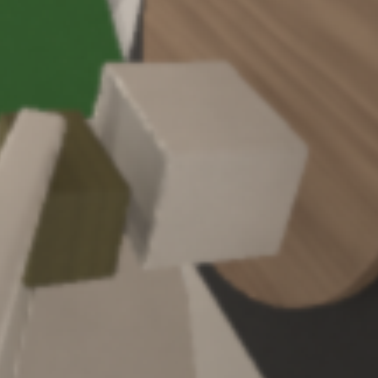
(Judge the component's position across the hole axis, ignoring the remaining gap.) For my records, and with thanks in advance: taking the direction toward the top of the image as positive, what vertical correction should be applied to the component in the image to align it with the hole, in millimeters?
+6.3 mm
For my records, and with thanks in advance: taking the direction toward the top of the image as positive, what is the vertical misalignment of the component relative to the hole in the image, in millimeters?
-6.3 mm
